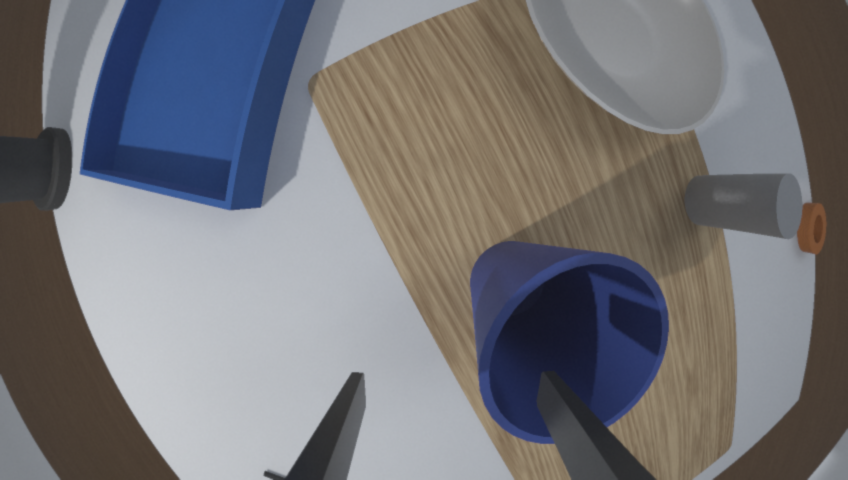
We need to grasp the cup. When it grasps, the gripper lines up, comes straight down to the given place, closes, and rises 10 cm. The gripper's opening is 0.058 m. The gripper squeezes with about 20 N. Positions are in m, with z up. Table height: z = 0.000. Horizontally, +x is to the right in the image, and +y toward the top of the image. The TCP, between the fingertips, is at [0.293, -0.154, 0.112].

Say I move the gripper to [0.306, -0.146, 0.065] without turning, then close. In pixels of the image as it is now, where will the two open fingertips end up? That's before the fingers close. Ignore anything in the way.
[410, 317] and [536, 316]

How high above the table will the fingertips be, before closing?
0.065 m

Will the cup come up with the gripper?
Yes.

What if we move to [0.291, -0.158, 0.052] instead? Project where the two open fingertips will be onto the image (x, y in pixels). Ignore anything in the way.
[381, 332] and [498, 333]

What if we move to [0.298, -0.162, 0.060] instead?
[394, 345] and [515, 345]

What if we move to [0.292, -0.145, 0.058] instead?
[381, 310] and [504, 311]
